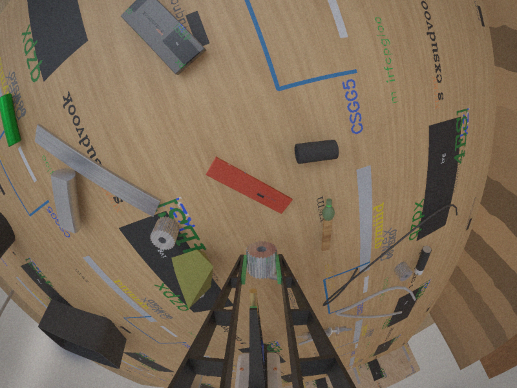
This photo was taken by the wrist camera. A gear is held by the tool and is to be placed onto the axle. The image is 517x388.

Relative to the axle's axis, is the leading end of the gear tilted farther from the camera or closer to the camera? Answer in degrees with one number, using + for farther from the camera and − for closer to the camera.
+6
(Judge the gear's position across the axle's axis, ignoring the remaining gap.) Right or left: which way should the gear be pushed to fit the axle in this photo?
It should be pushed to the left.
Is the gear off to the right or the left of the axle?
It's off to the right.
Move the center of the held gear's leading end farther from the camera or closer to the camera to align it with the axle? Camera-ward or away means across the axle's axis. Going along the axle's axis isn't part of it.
closer
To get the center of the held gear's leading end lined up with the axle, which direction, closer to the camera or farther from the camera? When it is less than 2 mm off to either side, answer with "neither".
closer
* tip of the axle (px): (253, 290)
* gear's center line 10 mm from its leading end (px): (261, 258)
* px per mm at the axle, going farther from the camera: 0.8
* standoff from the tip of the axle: 18 mm
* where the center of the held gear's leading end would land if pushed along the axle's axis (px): (262, 288)
